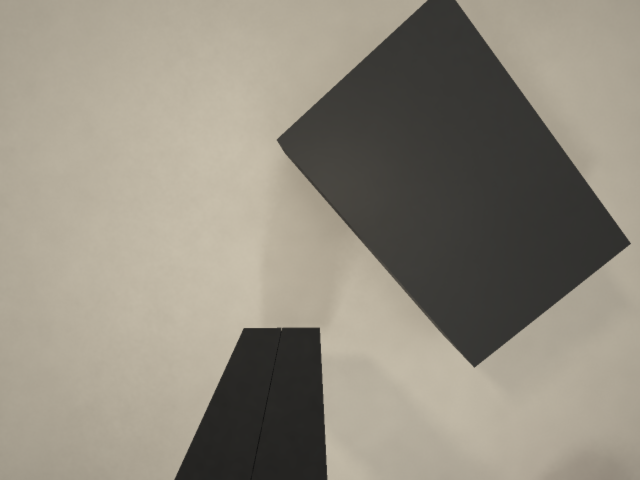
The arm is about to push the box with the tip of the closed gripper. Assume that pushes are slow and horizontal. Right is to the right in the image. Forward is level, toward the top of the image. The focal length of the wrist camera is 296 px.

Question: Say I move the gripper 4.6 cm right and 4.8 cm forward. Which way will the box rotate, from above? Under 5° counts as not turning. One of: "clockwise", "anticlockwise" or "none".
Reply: none

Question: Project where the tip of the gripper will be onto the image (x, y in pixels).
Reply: (423, 215)

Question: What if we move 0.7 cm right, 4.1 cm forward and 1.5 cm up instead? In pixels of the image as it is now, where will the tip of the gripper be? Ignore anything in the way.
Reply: (299, 245)
